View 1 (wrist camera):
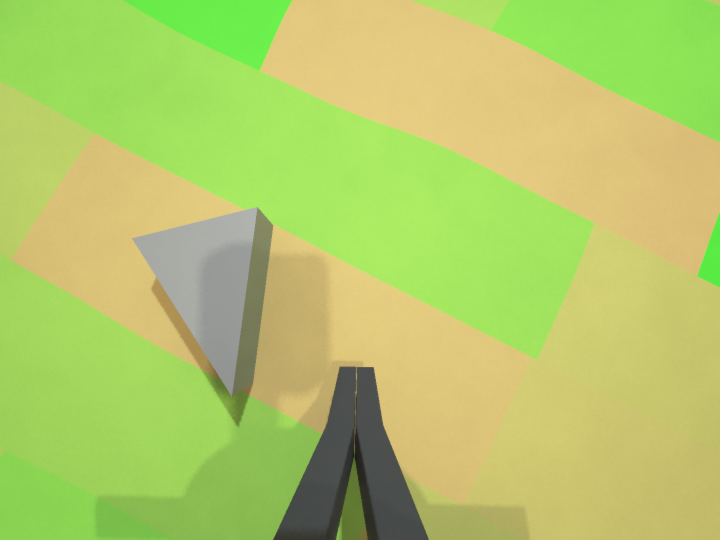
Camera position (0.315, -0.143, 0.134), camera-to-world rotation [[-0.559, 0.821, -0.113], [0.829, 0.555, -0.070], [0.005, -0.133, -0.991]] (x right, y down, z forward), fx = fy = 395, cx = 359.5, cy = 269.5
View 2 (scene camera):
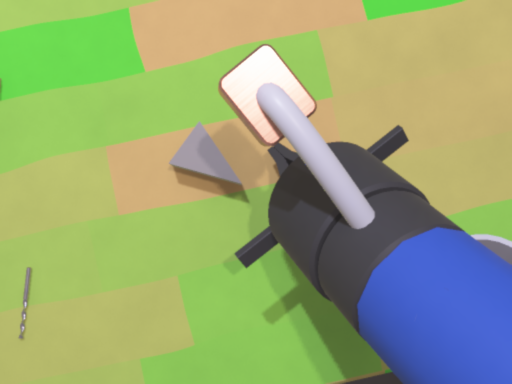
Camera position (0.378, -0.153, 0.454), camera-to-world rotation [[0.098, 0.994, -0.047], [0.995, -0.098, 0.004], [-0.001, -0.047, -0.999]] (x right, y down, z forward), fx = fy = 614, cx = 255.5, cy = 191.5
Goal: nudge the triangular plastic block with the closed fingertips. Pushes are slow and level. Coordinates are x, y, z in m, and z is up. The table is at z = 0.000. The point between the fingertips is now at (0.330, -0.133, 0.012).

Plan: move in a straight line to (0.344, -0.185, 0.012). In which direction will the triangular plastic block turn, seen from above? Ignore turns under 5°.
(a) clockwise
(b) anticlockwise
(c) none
a

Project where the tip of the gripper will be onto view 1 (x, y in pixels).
(190, 323)

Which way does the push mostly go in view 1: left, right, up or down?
left
